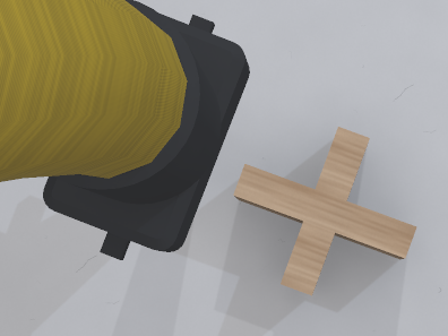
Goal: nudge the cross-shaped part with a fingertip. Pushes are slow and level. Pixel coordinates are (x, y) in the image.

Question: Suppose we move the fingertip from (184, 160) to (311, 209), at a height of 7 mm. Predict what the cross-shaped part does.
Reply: It slides along with almost no turn.
